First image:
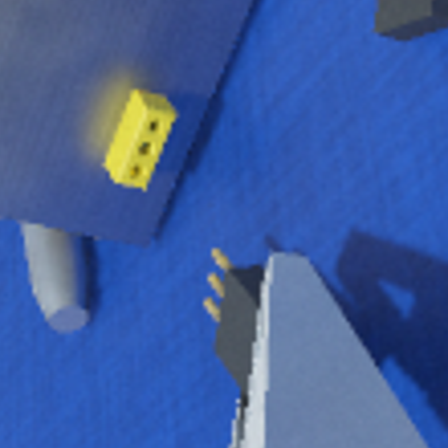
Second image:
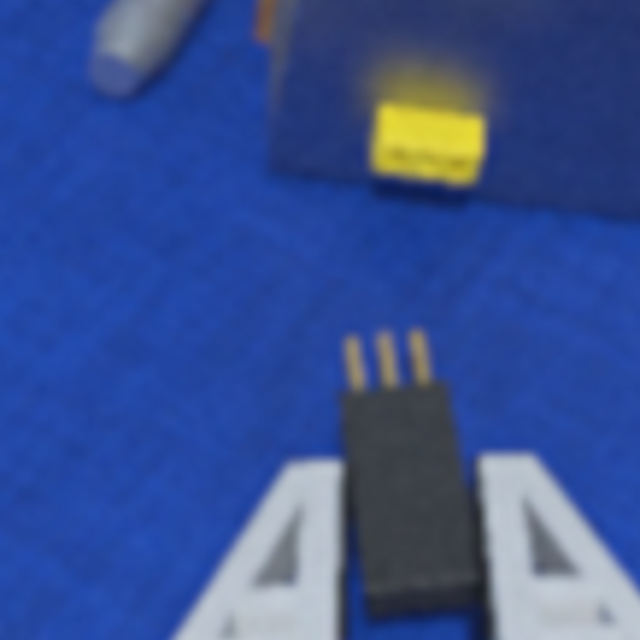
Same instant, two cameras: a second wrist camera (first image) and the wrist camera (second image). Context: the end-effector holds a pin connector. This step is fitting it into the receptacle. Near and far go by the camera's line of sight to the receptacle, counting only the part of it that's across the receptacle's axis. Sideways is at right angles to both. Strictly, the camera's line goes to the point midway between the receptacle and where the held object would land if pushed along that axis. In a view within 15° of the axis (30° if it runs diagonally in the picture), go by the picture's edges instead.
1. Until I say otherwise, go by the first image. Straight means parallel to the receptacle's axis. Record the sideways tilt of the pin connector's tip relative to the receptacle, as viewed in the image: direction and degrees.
Left, 3°
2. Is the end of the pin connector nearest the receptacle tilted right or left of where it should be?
left
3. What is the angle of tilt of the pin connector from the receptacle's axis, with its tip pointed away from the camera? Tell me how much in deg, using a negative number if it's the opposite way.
5
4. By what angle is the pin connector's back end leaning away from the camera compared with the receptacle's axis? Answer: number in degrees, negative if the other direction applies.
-5
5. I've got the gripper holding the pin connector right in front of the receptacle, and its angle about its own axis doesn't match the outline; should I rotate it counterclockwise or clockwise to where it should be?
Rotate it 13° clockwise.
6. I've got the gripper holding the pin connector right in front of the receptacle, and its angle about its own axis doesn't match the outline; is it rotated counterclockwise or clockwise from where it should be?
It's rotated 13° counterclockwise from where it should be.
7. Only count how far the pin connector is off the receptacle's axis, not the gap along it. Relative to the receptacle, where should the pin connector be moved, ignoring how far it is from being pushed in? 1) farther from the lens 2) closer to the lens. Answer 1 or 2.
2
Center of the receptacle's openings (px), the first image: [146, 149]
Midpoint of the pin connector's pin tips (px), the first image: [213, 278]
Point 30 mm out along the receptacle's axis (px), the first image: [216, 261]
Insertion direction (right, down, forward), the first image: [-0.29, -0.54, 0.79]
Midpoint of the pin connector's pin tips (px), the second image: [383, 338]
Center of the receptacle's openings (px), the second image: [427, 163]
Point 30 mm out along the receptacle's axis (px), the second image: [435, 356]
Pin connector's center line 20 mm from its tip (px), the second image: [406, 481]
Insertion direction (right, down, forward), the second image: [0.02, -0.76, 0.65]
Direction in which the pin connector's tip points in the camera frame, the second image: [-0.09, -0.75, 0.65]
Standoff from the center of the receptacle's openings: 25 mm
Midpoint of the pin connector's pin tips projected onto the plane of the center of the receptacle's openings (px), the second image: [380, 180]
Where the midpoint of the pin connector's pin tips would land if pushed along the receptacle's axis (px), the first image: [156, 185]
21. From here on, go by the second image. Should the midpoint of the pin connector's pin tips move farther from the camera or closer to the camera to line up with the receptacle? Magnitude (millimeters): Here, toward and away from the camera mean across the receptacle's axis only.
2 mm closer
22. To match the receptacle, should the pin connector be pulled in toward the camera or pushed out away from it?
Pulled in
